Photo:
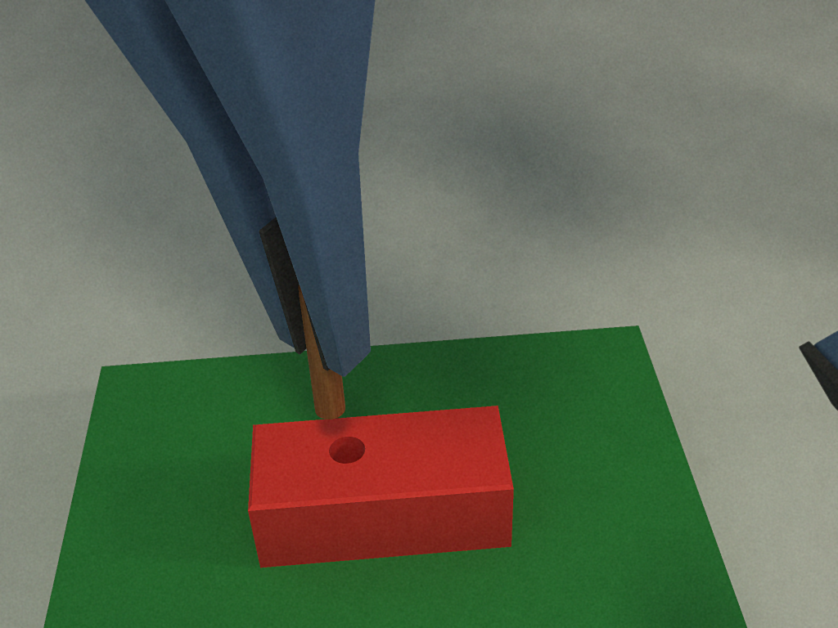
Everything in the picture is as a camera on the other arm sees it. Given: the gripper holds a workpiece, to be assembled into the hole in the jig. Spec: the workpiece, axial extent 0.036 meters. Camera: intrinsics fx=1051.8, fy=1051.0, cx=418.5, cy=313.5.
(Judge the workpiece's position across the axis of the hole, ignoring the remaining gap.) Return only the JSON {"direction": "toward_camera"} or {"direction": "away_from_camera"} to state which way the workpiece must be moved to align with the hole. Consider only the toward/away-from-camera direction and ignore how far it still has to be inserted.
{"direction": "toward_camera"}
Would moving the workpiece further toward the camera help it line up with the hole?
Yes
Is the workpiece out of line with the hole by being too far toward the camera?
No
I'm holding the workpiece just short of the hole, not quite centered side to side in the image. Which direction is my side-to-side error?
Leftward.
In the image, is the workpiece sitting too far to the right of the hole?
No
